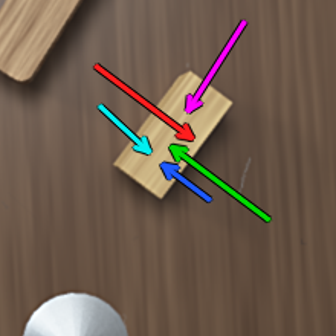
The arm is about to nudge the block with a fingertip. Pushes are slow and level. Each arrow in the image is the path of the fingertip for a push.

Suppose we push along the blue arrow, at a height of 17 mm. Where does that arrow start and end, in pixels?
From [209, 199] to [163, 165]

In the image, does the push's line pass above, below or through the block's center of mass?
Below it

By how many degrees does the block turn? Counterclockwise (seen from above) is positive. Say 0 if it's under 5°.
-24
